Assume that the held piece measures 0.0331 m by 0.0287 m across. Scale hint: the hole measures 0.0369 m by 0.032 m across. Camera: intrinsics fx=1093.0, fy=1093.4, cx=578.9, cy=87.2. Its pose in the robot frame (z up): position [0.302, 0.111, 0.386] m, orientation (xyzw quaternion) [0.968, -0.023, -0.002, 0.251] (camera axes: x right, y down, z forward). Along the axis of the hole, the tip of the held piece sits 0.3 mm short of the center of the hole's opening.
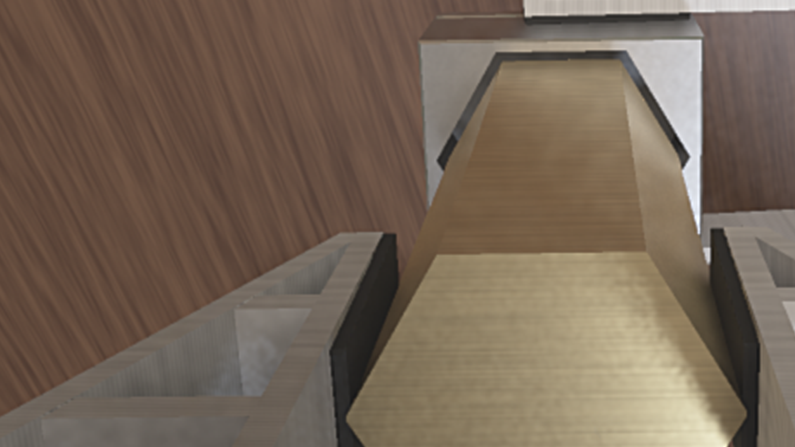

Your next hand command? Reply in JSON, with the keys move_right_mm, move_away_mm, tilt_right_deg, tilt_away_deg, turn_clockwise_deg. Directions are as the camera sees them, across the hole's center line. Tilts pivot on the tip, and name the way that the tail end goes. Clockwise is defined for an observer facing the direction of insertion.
{"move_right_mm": 0.0, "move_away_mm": 0.3, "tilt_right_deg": 0, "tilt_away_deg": 0, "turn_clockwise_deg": 0}
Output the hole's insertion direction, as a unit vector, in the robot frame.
[0.00, -0.25, -0.97]
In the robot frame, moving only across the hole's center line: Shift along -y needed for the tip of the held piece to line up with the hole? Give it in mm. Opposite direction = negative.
+0.3
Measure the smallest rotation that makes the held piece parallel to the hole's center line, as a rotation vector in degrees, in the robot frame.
[0, 0, 0]
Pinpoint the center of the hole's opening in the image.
[563, 158]
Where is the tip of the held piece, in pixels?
[563, 157]
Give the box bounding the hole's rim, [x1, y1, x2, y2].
[443, 50, 683, 262]
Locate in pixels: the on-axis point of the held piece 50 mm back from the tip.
[553, 308]
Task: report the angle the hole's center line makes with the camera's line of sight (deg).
18 degrees
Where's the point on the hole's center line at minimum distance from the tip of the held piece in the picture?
[563, 159]
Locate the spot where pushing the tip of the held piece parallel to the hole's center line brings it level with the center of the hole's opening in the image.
[563, 156]
